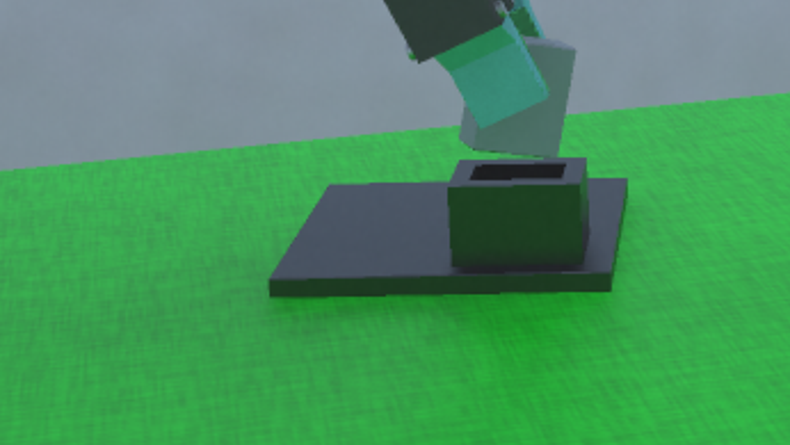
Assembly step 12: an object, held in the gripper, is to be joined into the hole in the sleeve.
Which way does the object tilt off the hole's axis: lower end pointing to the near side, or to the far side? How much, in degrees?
7° to the near side

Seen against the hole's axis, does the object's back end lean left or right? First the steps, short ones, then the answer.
Lower end at (507, 150)
20 mm back along its center line: (520, 76)
If it were straight, that would be at (504, 76)
The difference has a component of 16.4 px right
At about 3.82 px/mm, that's 16.4 / 3.82 = 4.3 mm
Its back end leans asin(4.3 / 20) = 12° that way, so its lower end points left
Final answer: Right

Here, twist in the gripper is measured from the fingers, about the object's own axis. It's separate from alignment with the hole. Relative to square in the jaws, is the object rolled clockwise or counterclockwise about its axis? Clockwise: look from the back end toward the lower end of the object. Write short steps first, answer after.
Across its lower end, its midline runs from (467, 146) to (547, 154)
Square in the fingers, that would run from (465, 142) to (549, 157)
So it's rolled about 23° counterclockwise
Final answer: Counterclockwise

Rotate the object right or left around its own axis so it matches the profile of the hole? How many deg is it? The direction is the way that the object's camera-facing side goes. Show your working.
Across its lower end, its midline runs from (467, 146) to (547, 154)
Matched to the hole, that would run from (465, 142) to (549, 157)
So it's rolled about 24° right
Final answer: 24° left

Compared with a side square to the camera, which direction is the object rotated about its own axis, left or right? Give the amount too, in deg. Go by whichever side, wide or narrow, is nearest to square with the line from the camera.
20° right

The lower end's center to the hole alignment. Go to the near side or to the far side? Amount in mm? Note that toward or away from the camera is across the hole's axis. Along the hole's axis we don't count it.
11.9 mm to the far side

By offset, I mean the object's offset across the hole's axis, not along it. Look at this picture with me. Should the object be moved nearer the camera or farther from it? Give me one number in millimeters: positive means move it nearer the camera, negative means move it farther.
-11.9 mm

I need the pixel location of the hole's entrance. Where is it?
(518, 171)

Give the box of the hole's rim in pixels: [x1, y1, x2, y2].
[468, 163, 566, 180]

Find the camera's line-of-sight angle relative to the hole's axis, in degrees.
73

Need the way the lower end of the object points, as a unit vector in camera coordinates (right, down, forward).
[-0.17, 0.98, 0.05]

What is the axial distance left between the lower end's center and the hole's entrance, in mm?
9.6

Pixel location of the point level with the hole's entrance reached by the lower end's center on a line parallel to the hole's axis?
(509, 185)
